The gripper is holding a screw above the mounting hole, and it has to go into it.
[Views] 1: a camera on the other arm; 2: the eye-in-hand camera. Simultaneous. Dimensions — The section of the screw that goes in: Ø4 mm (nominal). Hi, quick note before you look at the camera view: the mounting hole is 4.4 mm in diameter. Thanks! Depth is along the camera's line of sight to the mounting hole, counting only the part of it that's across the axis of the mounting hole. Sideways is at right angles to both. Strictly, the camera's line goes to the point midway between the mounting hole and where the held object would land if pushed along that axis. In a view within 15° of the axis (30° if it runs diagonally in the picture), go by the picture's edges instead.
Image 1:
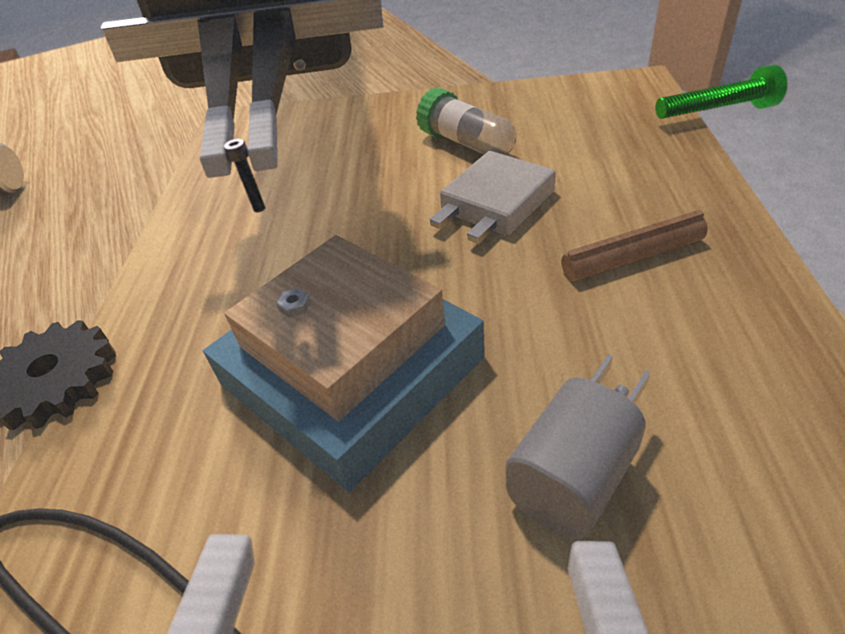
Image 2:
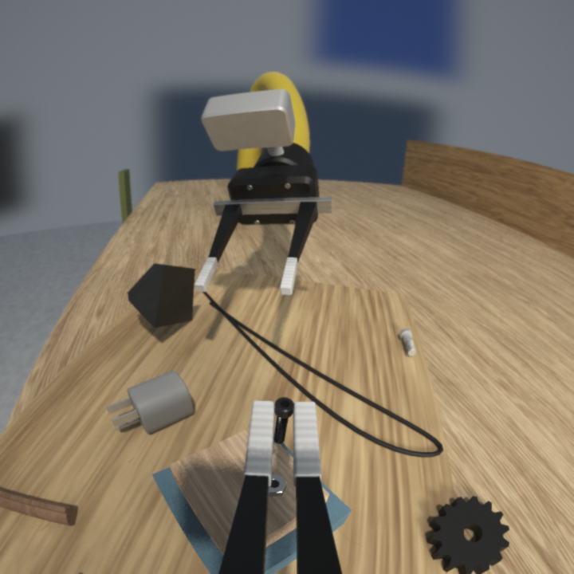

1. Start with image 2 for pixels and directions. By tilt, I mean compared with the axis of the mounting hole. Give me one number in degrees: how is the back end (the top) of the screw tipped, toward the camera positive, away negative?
+2.7°

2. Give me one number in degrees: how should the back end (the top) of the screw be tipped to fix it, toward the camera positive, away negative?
-2.7°

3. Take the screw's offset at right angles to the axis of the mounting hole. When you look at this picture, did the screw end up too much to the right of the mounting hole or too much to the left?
right

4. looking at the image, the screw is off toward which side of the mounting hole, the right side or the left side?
the right side

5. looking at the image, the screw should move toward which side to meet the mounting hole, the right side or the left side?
the left side

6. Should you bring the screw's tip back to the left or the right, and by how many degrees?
The right, 2.7°

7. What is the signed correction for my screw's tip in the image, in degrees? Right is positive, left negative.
2.7°
